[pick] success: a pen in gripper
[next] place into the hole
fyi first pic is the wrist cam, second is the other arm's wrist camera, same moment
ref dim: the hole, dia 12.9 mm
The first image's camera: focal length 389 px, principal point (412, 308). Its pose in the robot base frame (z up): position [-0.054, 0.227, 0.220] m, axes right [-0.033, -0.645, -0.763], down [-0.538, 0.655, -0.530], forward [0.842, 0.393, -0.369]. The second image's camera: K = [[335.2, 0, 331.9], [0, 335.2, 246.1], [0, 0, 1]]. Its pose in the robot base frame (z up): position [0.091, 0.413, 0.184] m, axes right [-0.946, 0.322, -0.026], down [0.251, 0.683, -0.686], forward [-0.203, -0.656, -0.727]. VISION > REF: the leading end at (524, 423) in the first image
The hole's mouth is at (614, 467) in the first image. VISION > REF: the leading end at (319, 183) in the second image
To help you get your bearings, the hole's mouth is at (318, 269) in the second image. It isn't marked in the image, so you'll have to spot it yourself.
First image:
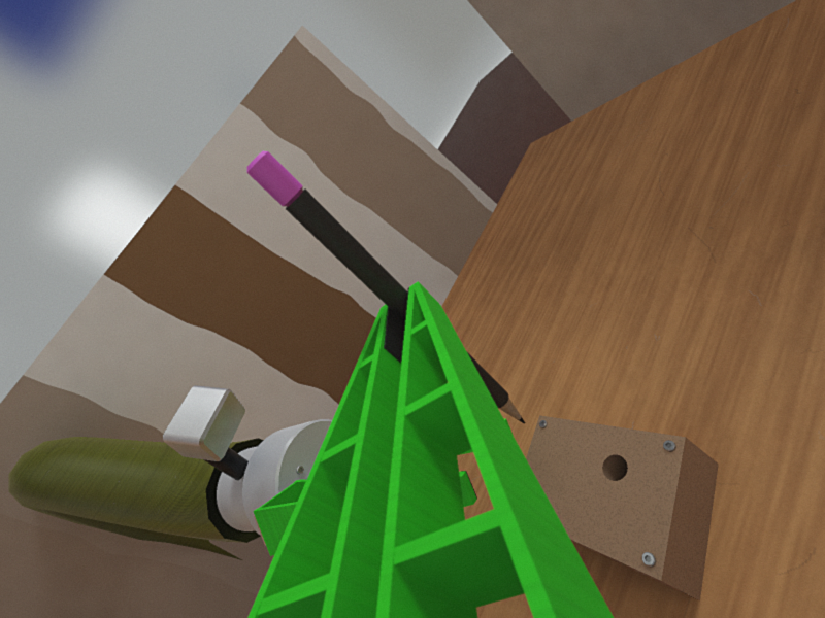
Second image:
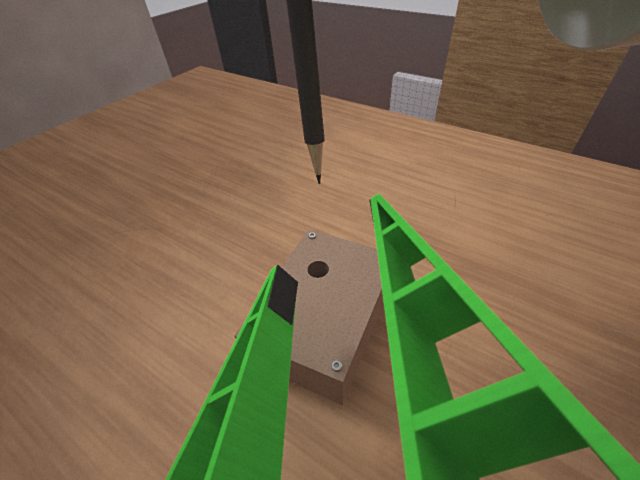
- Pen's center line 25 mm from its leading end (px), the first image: (492, 391)
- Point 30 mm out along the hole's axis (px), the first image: (577, 443)
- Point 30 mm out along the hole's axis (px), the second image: (314, 232)
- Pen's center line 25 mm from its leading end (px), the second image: (313, 127)
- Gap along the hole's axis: 63.7 mm
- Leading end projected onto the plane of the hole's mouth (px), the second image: (325, 273)
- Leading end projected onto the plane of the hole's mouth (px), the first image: (609, 477)
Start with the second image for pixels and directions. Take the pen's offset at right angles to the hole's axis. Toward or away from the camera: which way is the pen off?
Toward the camera
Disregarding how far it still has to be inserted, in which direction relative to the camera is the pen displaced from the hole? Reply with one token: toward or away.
toward
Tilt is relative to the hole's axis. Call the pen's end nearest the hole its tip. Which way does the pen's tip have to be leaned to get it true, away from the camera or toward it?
Away
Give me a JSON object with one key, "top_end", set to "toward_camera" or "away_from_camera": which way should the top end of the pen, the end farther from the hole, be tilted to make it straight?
{"top_end": "toward_camera"}
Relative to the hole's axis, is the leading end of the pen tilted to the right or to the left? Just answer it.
Right
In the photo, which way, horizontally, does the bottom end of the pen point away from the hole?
Right
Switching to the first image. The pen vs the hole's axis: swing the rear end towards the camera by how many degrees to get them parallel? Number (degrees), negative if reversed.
-5
